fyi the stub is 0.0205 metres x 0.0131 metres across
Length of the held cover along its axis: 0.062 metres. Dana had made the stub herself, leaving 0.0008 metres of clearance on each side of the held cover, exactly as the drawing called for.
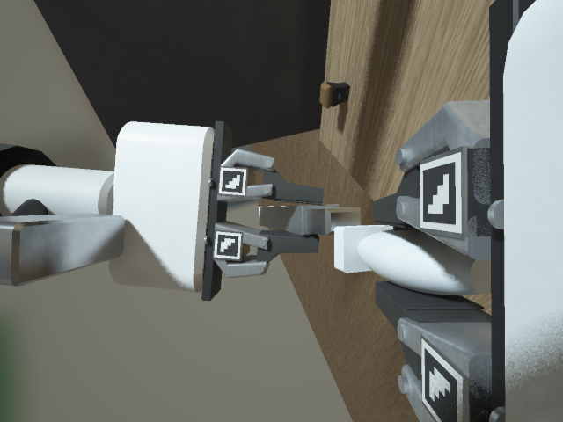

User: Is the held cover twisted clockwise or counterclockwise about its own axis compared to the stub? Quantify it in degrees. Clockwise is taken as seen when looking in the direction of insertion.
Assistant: clockwise, 1°
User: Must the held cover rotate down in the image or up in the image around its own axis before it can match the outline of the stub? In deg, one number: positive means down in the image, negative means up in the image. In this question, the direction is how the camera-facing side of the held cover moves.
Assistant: 1
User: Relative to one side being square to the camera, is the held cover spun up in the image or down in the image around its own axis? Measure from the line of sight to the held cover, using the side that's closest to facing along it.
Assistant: down
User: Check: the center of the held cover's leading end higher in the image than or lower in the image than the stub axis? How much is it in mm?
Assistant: lower, 11.4 mm
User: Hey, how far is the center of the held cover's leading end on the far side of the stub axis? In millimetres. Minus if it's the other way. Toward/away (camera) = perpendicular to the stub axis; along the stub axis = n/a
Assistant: 9.3
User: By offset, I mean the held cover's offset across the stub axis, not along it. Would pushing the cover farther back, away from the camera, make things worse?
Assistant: Yes
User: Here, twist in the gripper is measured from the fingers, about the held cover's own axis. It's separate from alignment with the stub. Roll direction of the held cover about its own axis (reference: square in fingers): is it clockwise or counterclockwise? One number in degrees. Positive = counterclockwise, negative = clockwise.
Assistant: 0
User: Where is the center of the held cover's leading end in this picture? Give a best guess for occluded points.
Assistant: [358, 246]
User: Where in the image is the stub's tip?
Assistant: [345, 221]
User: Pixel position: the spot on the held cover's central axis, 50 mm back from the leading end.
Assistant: [447, 265]
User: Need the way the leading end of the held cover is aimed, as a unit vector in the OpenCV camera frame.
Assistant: [-0.31, -0.01, 0.95]
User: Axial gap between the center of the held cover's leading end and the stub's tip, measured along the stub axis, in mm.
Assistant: 0.1 mm
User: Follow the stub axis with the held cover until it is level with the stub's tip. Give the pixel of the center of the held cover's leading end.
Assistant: [358, 246]
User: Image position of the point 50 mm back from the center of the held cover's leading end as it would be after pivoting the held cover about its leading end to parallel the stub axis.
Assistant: [447, 265]
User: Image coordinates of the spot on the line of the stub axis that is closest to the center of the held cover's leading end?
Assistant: [345, 221]
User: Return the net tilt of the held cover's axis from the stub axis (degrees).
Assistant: 0°
